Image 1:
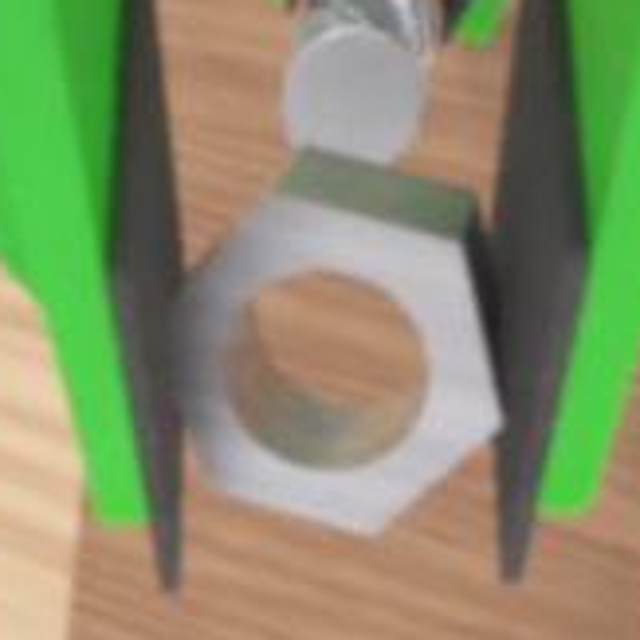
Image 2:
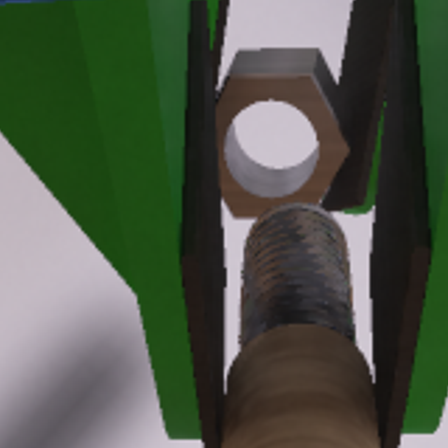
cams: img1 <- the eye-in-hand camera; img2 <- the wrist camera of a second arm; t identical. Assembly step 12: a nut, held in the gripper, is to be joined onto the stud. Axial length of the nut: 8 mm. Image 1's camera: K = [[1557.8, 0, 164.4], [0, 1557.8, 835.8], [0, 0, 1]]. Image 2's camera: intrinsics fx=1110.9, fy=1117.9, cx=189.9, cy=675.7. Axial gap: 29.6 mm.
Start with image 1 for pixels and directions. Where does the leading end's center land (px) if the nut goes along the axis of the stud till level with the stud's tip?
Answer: (374, 153)
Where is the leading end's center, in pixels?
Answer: (351, 312)
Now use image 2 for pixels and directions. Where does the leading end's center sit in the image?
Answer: (271, 150)
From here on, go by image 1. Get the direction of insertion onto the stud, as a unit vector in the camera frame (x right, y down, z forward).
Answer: [0.15, -0.63, 0.76]
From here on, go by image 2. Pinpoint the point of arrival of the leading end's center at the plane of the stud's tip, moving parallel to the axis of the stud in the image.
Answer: (269, 278)
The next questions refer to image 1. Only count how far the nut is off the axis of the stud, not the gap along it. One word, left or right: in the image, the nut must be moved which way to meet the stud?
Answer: left
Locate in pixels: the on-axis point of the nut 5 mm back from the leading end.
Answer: (336, 348)
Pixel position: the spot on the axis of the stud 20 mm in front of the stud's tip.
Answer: (331, 199)
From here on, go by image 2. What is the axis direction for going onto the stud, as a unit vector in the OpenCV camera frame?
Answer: [-0.05, 0.73, -0.68]
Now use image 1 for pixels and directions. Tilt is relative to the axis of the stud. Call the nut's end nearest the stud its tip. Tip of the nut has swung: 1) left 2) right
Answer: 2
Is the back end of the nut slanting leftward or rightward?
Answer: It slants leftward.
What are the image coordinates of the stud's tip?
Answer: (350, 106)
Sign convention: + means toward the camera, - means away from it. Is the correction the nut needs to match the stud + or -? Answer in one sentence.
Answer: The correction is +.
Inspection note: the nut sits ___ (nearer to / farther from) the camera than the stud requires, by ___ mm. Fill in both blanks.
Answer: Farther from, 3 mm
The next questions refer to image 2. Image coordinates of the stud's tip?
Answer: (295, 251)
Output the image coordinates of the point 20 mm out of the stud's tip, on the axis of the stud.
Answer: (293, 161)
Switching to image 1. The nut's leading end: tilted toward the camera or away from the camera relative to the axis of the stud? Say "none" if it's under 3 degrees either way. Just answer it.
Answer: none
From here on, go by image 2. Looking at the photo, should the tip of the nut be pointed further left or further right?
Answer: It should be pointed further right.
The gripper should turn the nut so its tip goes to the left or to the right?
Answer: So the tip goes to the right.
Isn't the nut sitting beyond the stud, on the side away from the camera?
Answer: Yes
